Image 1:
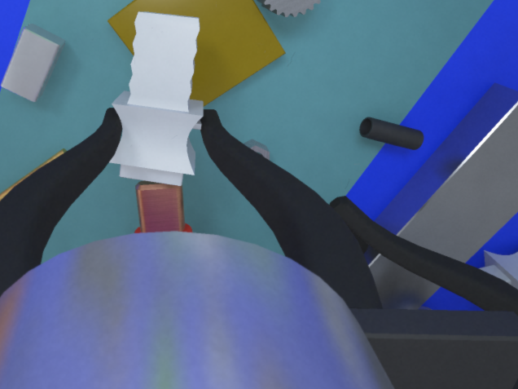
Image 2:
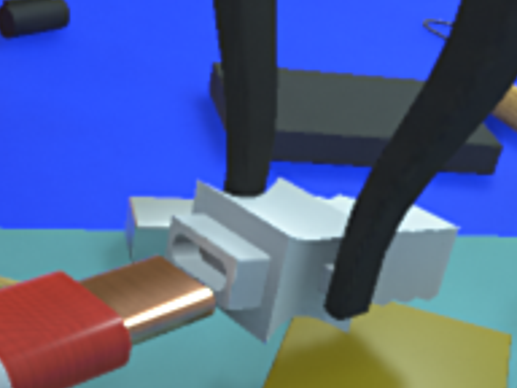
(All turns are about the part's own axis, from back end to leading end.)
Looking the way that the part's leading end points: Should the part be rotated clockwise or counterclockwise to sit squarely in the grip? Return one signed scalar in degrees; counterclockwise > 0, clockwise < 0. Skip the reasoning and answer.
6
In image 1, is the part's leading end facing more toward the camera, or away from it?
Away
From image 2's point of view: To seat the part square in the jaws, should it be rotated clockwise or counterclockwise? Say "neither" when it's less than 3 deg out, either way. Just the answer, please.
Clockwise
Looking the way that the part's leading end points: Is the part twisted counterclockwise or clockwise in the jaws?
Clockwise
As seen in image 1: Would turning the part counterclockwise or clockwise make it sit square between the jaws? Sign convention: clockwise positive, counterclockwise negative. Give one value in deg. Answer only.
-6
